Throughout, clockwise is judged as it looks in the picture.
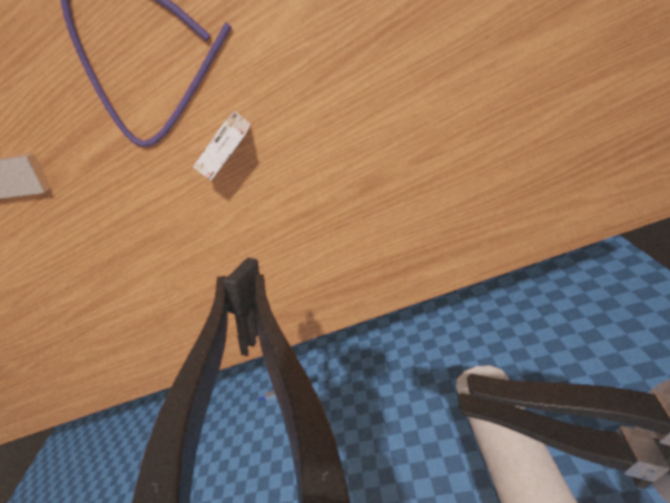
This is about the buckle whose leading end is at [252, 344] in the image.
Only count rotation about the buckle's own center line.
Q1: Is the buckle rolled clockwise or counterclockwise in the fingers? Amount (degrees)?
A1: 29° clockwise
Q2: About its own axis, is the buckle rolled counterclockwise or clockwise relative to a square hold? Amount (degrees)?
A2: 29° clockwise
